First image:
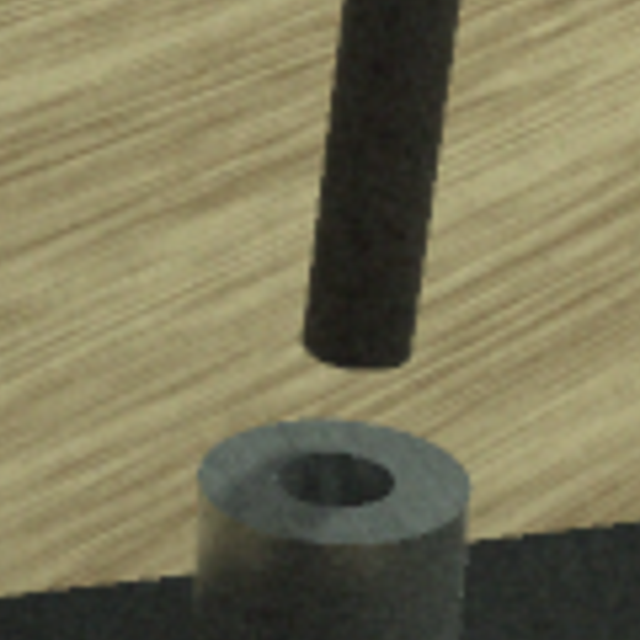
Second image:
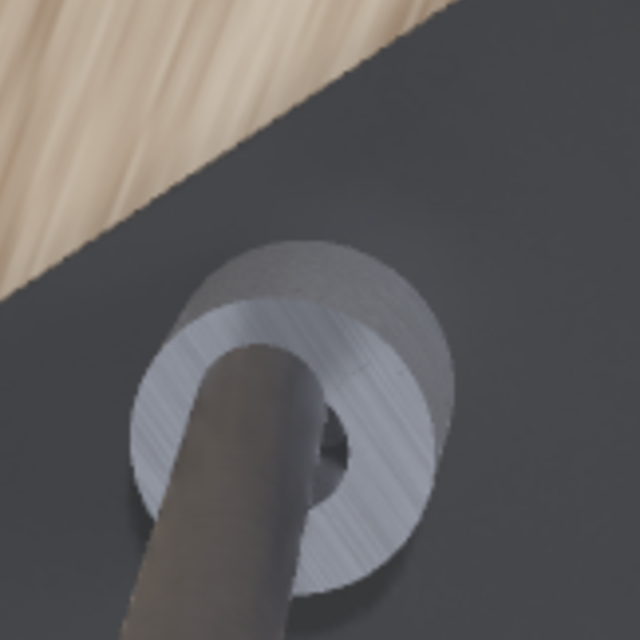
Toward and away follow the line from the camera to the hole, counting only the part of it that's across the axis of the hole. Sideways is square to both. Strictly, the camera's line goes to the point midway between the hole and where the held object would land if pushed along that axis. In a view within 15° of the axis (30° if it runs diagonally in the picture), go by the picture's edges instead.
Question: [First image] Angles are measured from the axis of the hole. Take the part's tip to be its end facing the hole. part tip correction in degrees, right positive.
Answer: 3
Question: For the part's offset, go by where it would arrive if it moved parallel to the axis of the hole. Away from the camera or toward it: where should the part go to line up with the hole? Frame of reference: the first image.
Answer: Toward it
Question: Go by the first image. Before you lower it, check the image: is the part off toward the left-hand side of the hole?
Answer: No
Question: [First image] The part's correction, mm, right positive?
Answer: -1 mm
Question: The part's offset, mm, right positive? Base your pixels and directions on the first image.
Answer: 1 mm
